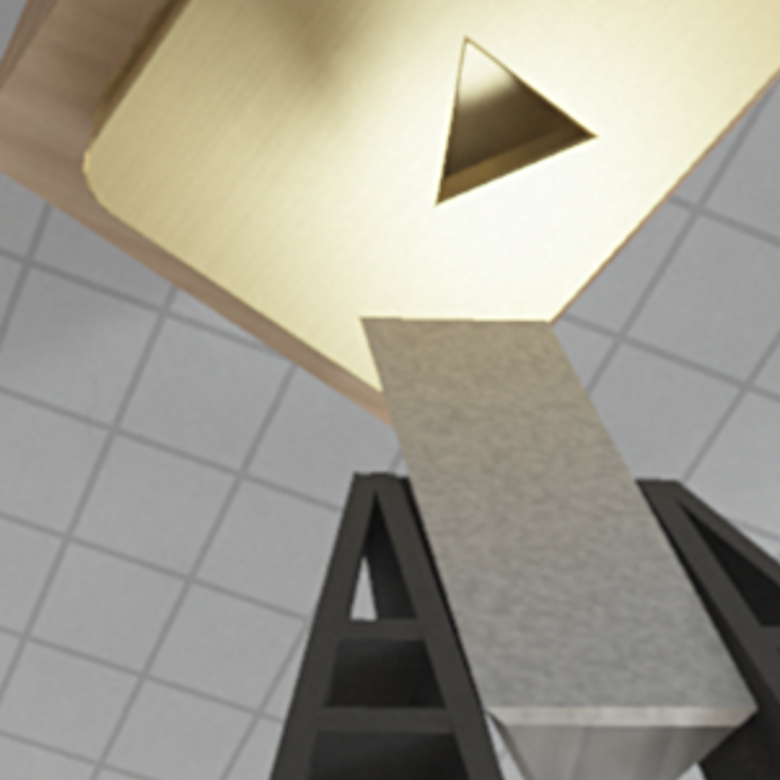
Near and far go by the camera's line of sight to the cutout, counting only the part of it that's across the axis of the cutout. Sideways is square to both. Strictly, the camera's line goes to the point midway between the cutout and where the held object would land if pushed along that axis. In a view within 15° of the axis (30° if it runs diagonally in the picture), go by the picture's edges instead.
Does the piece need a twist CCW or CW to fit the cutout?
It needs a 32° twist CW.

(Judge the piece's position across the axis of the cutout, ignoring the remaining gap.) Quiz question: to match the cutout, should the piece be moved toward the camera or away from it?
Toward it

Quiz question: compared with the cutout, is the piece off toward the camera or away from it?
Away from it

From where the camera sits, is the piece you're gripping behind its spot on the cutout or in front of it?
Behind

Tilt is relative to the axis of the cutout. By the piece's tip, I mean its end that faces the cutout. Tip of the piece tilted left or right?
Left

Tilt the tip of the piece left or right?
Right

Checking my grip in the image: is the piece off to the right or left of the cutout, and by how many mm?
Left, 15.1 mm

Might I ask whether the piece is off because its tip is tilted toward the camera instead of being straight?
Yes

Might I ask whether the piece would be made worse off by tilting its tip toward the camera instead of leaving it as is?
Yes
